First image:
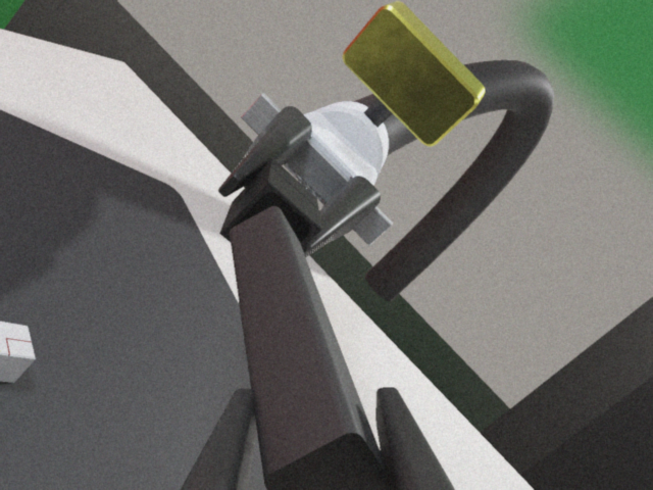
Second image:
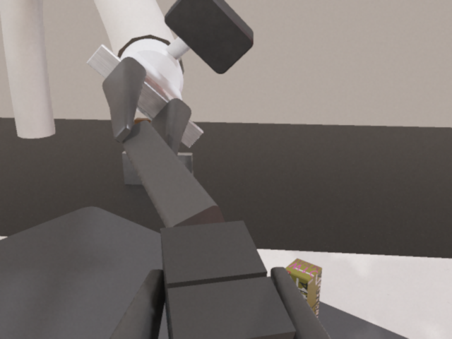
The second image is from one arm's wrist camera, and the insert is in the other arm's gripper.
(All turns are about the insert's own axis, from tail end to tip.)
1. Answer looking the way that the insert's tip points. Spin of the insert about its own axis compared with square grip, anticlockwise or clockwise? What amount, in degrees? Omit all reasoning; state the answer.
Anticlockwise, 26°
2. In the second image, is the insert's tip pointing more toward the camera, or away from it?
Toward
